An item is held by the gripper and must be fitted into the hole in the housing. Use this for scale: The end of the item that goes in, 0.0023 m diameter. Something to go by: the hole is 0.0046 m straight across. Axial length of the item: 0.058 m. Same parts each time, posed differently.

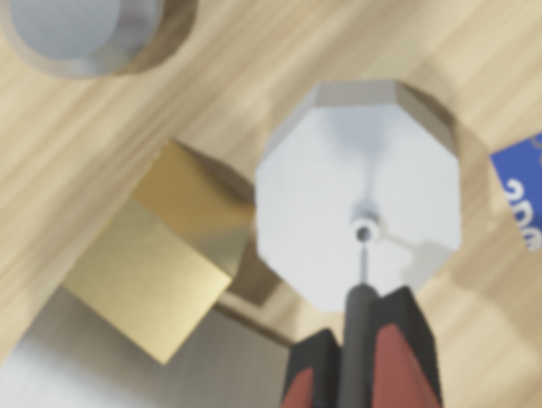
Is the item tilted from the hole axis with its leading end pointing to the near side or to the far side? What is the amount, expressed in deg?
0°
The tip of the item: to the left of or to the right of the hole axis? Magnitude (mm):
Right, 0.2 mm

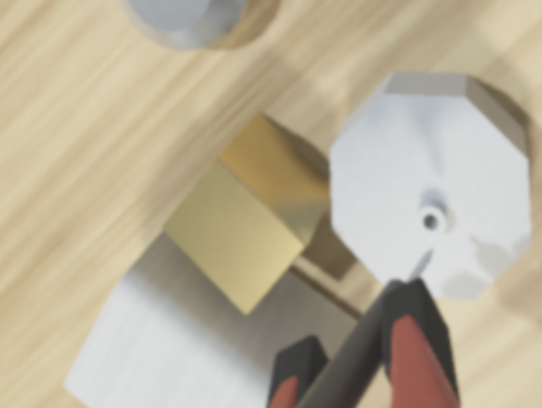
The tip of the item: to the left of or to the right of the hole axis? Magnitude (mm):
Right, 1.7 mm

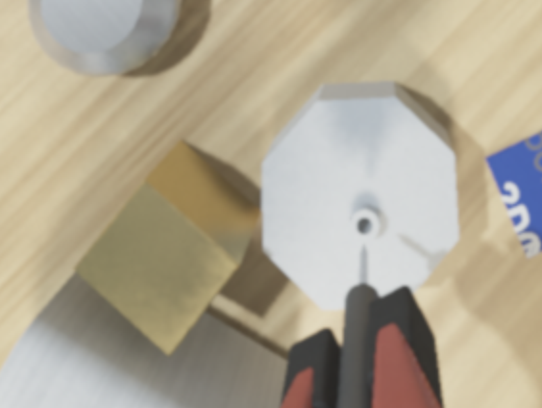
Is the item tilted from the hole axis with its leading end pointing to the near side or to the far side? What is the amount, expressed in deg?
Near side, 7°
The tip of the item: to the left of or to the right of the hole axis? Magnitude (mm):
Right, 0.1 mm

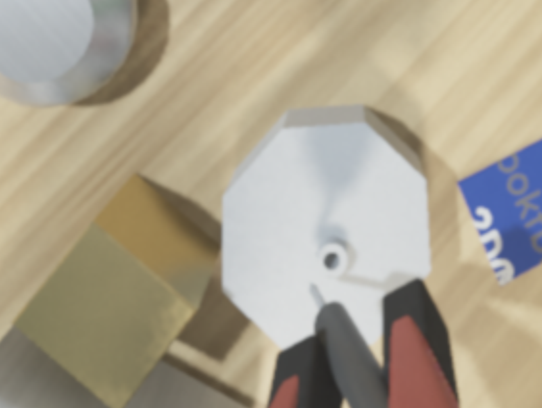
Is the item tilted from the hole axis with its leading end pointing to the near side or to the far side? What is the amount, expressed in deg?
Far side, 6°
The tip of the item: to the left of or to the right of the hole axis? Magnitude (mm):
Left, 5.4 mm

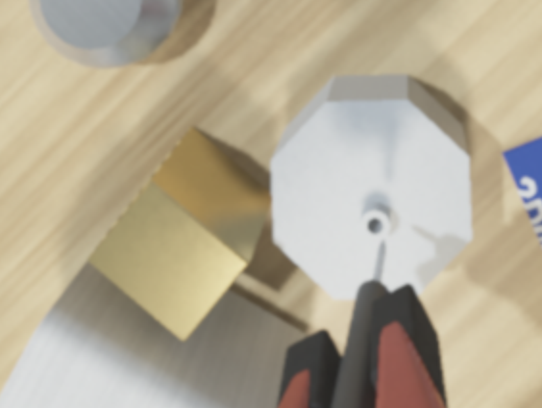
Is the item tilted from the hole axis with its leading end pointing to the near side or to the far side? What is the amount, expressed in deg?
Near side, 2°
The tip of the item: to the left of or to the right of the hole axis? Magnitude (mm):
Right, 2.7 mm
